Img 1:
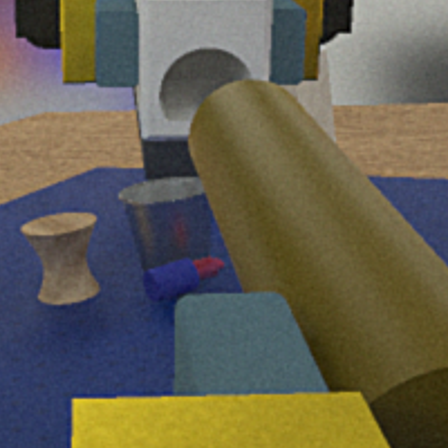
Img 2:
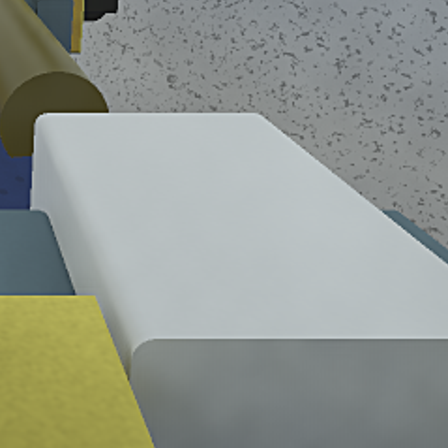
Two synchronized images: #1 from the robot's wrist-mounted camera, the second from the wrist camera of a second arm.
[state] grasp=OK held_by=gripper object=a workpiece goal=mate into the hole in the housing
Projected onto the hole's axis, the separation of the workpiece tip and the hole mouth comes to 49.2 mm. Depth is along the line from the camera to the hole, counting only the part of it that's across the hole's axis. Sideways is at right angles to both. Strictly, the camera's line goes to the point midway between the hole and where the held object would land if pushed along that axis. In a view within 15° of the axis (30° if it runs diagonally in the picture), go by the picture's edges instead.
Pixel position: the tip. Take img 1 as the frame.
[248, 137]
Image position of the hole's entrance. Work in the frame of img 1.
[207, 94]
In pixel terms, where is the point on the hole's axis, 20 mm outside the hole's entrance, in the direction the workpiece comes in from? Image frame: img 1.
[216, 116]
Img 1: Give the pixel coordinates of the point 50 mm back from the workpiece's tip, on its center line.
[312, 241]
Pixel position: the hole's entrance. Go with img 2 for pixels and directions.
[127, 268]
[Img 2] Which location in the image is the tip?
[54, 124]
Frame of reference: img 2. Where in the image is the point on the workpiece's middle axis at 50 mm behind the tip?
[16, 58]
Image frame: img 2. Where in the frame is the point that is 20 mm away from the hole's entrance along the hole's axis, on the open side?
[97, 206]
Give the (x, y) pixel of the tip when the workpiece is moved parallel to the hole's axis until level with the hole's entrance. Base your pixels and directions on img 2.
[112, 243]
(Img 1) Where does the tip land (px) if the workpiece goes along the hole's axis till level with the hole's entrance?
[218, 77]
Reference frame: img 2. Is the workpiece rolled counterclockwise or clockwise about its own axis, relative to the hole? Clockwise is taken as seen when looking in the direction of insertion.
Clockwise
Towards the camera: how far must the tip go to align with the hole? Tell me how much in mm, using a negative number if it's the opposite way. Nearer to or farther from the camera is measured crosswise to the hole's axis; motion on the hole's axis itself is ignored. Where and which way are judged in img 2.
-5.4
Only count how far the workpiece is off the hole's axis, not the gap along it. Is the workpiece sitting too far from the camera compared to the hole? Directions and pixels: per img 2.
No
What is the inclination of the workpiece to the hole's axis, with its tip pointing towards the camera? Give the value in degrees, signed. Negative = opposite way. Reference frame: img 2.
-1
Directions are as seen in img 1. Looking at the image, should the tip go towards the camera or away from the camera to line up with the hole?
Away
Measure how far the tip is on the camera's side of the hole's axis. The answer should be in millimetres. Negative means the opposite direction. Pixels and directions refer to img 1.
2.9
